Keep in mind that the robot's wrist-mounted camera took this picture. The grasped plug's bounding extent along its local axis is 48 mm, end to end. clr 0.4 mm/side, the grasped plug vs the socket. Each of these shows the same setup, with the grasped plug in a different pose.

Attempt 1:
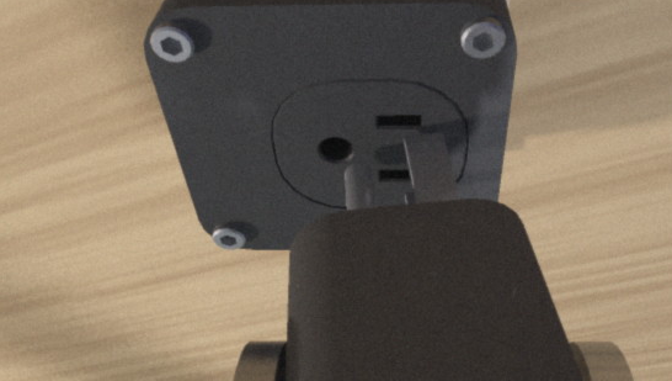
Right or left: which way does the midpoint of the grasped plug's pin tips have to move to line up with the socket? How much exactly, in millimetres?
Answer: left, 4.0 mm
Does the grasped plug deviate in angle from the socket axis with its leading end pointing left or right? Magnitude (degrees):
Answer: left, 7 deg
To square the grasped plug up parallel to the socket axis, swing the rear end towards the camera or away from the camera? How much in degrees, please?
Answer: away, 5 deg
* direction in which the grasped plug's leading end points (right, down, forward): [-0.10, -0.56, 0.82]

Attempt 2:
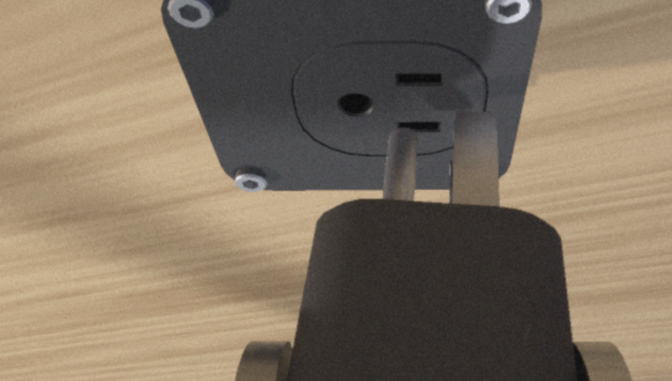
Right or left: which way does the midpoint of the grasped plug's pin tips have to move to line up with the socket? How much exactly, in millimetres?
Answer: left, 8.3 mm
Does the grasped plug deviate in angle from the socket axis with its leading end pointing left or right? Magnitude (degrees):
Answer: right, 5 deg
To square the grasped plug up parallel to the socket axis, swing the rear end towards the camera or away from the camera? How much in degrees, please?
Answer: away, 2 deg
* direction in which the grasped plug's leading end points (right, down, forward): [0.09, -0.73, 0.68]

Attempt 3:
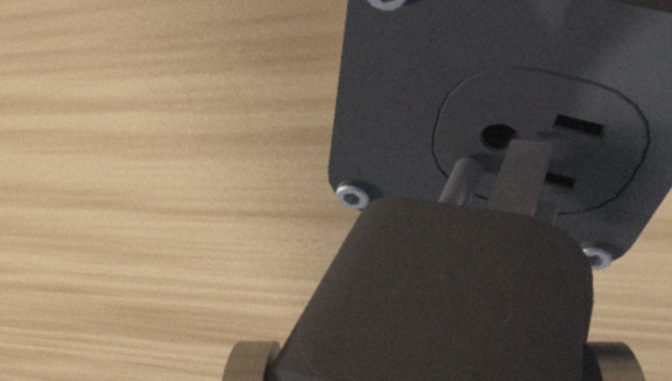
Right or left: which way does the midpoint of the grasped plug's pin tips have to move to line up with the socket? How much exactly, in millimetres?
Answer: right, 4.7 mm
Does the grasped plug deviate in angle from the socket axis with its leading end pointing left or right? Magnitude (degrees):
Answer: right, 11 deg
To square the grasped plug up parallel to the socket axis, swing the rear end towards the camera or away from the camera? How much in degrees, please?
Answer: away, 3 deg
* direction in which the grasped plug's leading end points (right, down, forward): [0.39, -0.56, 0.73]

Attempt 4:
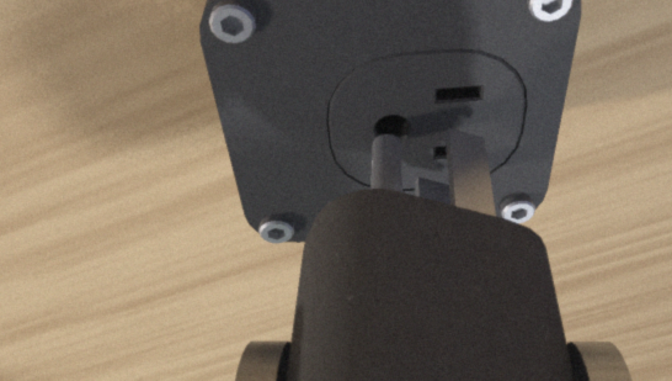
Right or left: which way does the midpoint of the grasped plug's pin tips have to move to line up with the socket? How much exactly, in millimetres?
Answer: right, 2.0 mm
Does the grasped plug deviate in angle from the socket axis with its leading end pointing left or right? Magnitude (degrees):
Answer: right, 6 deg
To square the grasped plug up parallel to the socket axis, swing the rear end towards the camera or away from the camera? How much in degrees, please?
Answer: towards, 2 deg
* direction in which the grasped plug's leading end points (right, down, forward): [0.02, -0.65, 0.76]

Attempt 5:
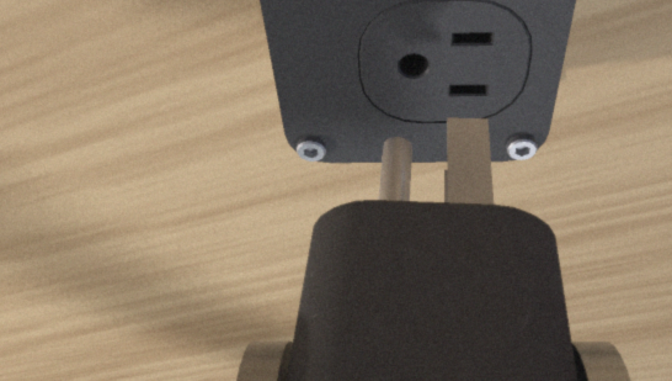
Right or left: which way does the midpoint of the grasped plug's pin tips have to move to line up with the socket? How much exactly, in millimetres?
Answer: right, 3.0 mm
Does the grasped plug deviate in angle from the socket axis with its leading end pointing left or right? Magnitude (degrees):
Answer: right, 3 deg
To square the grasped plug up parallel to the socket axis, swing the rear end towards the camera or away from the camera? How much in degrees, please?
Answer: towards, 2 deg
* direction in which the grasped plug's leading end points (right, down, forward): [0.07, -0.68, 0.73]

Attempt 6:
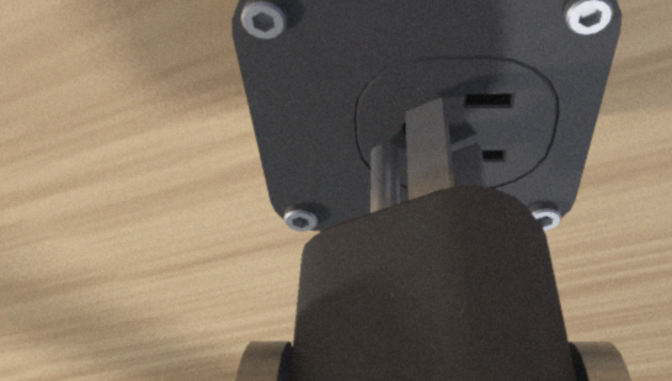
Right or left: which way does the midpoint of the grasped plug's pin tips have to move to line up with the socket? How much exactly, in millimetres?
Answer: right, 6.5 mm
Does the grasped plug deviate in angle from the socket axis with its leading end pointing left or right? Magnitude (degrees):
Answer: left, 1 deg
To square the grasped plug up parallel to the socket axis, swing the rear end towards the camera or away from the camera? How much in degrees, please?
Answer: towards, 6 deg
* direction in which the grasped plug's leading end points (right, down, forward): [0.00, -0.72, 0.69]
